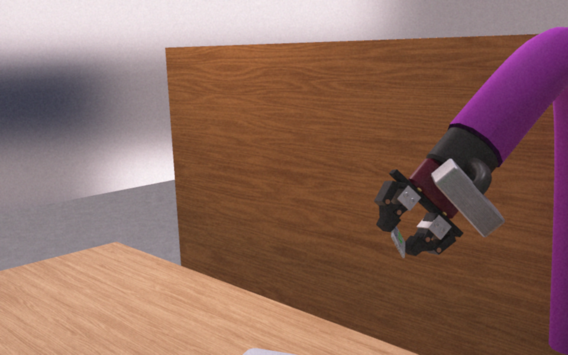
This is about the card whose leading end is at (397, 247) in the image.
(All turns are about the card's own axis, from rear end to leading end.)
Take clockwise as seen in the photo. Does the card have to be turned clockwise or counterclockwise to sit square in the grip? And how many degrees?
Counterclockwise, 18°
